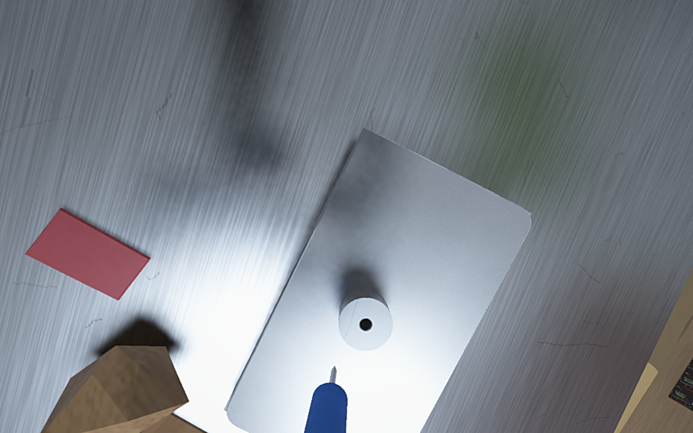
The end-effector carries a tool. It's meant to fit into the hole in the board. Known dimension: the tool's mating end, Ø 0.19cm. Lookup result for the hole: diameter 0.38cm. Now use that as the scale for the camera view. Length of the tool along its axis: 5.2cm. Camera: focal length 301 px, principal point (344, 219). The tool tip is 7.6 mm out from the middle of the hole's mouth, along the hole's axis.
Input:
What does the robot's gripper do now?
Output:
Tilt the tool's back end 3 degrees right, pivoting on its leading end. Move the tool 10.3 mm right and 9.1 mm towards the camera. Then slide it straight in.
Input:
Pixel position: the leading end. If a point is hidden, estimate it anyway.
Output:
(334, 365)
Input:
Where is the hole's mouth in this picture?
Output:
(365, 324)
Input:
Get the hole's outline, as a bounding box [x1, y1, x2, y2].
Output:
[360, 319, 371, 330]
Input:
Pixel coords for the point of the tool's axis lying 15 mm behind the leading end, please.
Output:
(330, 398)
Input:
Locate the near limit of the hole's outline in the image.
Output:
(365, 319)
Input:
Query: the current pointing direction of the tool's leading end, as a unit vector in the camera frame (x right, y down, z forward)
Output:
[0.05, -0.07, 1.00]
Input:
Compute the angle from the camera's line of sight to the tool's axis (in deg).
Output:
30
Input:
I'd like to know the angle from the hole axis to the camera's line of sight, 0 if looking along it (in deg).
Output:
23
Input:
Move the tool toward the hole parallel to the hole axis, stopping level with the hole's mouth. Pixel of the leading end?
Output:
(335, 353)
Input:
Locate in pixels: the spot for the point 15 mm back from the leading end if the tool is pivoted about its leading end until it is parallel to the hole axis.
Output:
(332, 398)
